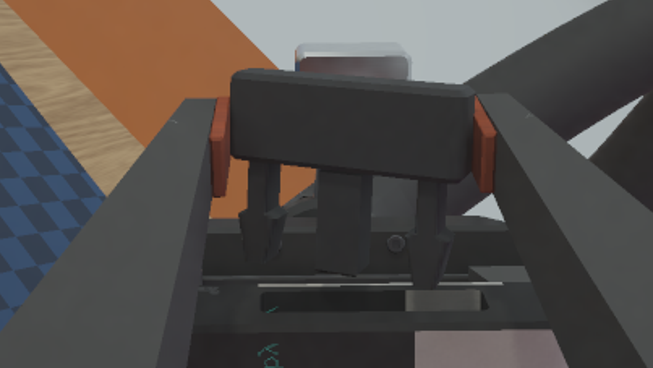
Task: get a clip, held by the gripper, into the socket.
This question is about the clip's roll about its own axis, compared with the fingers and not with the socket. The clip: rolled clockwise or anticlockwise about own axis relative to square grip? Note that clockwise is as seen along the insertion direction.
clockwise

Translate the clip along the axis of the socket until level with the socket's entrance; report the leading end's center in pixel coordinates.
(342, 288)

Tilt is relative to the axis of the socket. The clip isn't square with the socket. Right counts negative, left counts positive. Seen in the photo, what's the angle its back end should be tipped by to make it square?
2°

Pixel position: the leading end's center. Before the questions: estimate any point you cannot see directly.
(342, 269)

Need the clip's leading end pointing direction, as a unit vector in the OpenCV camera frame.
[-0.04, 1.00, 0.08]

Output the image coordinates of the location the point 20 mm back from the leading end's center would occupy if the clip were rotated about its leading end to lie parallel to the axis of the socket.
(342, 155)

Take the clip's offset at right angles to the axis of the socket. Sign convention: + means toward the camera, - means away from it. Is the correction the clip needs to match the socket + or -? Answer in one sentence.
The correction is +.

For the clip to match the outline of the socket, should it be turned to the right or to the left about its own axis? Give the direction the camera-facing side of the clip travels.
right

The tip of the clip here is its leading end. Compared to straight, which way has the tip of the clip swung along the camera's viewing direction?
Toward the camera

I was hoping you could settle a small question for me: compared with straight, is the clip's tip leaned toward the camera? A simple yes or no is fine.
Yes

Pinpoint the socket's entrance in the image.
(373, 300)

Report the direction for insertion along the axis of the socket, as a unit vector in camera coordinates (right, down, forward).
[0.01, 0.98, 0.19]

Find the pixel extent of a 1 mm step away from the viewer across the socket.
2.7

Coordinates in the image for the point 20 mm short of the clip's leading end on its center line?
(347, 151)
